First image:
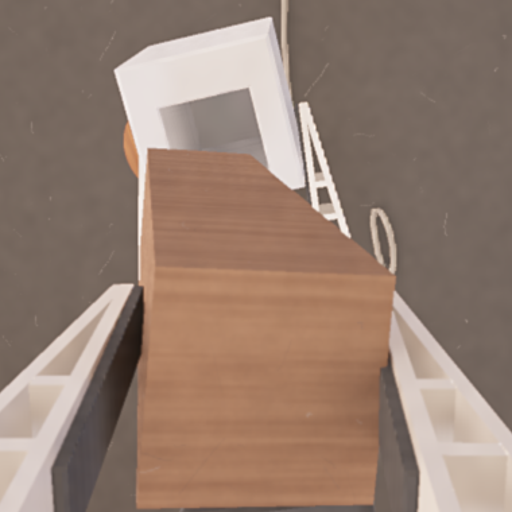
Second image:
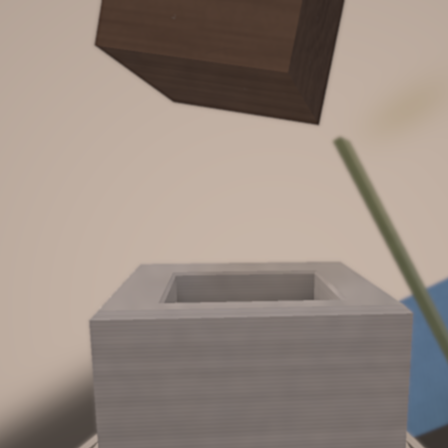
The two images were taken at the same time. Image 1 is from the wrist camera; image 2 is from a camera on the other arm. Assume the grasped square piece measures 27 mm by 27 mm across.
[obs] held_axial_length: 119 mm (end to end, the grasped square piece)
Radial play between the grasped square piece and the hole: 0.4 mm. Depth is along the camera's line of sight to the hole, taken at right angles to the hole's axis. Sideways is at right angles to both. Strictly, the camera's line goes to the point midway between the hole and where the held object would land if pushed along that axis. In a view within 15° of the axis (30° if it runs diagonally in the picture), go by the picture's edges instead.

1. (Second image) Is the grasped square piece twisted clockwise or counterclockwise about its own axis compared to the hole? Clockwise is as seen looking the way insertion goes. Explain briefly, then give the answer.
Across its tip, its midline runs from x=139, y=78 to x=306, y=103
Matched to the hole, that would run from x=130, y=69 to x=306, y=110
So it's rolled about 19° clockwise
=> Clockwise
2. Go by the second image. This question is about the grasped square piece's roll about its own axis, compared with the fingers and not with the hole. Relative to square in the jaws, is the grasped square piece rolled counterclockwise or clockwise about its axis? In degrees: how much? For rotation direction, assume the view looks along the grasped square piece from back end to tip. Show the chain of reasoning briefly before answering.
Across its tip, its midline runs from x=139, y=78 to x=306, y=103
Square in the fingers, that would run from x=136, y=76 to x=307, y=105
So it's rolled about 5° clockwise
=> 5° clockwise
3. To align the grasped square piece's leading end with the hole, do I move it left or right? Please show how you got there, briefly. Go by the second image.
Tip at x=220, y=90, hole at x=249, y=284
Gap along the axis ≈ 31.4 mm
Pushed straight in, it lands at x=224, y=292
Its miss has a component of 25.7 px left
Scale that way ≈ 5.87 px/mm
Offset = 25.7 / 5.87 = 4.4 mm
=> Right
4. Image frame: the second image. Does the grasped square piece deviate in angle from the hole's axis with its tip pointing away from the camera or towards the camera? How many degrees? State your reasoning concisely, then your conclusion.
If it were straight, the grasped square piece would be seen about 98° from end-on
It's seen about 103° from end-on
Its back end leans 103 - 98 = 5° away from the camera, so its tip points towards the camera
=> 5° towards
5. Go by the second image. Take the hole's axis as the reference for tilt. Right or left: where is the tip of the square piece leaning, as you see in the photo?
left
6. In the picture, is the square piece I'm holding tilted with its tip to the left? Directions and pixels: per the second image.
Yes
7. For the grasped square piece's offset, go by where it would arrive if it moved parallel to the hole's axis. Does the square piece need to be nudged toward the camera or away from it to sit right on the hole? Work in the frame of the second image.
Away from it
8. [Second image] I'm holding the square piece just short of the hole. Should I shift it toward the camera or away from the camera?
I should shift it away from the camera.
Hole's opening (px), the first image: x=215, y=142
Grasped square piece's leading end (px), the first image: x=195, y=201
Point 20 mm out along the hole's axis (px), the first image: x=209, y=159
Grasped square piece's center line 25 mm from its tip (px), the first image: x=202, y=220
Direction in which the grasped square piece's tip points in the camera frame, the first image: [-0.18, -0.09, 0.98]
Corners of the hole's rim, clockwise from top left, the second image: x=175, y=272, x=314, y=270, x=343, y=298, x=162, y=302
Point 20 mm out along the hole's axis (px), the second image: x=248, y=168
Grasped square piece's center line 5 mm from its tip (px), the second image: x=226, y=56
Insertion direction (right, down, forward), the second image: [0.00, 0.98, 0.22]
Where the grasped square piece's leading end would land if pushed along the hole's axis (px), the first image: x=206, y=169
